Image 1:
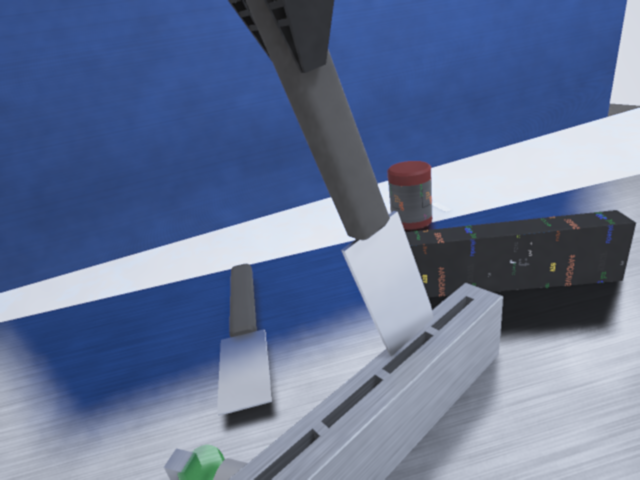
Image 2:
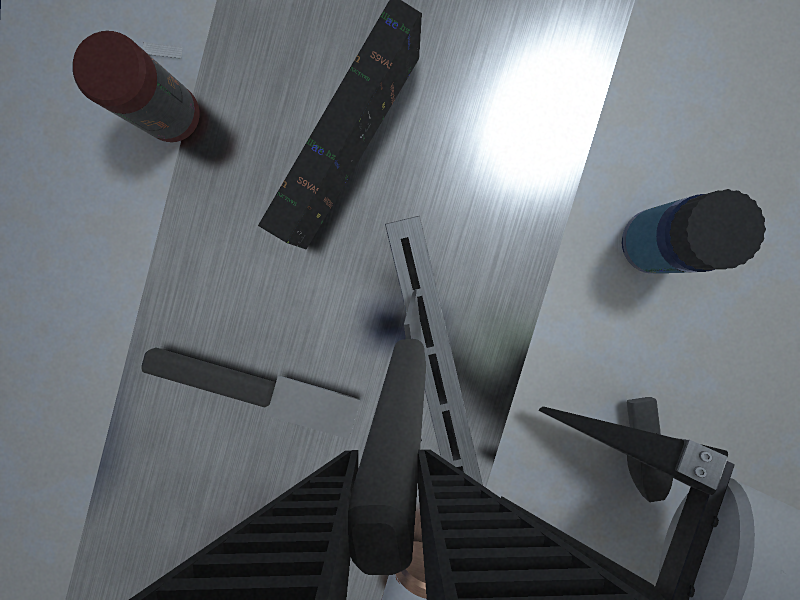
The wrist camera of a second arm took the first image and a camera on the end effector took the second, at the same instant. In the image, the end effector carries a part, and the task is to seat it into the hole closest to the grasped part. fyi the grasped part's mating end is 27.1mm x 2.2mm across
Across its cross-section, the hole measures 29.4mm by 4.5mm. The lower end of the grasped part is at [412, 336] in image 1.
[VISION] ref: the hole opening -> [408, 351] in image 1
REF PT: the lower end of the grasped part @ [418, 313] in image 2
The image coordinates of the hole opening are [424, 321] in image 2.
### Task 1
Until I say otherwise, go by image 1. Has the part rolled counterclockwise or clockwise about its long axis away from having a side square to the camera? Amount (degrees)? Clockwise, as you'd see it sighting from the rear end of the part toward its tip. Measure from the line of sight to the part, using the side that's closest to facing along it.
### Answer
31 deg counterclockwise
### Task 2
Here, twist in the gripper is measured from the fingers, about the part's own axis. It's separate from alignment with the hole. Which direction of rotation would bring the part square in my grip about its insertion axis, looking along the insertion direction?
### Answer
Clockwise
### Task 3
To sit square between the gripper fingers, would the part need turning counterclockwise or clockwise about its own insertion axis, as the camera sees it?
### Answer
Clockwise
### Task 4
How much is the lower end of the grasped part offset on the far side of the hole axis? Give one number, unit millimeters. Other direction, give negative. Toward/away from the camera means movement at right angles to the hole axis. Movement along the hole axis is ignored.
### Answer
6.0
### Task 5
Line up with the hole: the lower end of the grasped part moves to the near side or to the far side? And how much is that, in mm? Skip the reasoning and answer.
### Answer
6.0 mm to the near side
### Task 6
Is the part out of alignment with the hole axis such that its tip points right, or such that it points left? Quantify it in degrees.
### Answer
14 deg right
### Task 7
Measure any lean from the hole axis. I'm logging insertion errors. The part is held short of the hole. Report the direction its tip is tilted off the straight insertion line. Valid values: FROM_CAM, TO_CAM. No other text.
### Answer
FROM_CAM
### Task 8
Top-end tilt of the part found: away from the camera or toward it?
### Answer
The top end is tilted 4° toward the camera.
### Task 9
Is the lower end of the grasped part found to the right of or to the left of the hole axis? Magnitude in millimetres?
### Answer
2.0 mm right
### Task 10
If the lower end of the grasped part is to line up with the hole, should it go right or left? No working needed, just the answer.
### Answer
Left
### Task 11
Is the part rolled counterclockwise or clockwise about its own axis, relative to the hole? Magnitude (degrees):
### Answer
7 deg clockwise
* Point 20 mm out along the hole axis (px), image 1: [406, 313]
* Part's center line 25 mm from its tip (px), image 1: [395, 292]
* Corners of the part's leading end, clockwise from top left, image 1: [389, 355], [431, 316], [433, 317], [391, 356]
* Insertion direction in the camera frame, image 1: [0.15, 0.88, 0.45]
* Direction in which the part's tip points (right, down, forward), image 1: [0.38, 0.81, 0.44]
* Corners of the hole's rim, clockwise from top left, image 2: [414, 297], [422, 295], [434, 346], [426, 348]
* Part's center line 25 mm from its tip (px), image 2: [415, 329]
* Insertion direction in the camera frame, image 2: [0.00, -0.05, 1.00]
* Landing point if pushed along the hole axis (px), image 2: [417, 312]
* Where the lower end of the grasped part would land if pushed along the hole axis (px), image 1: [412, 341]
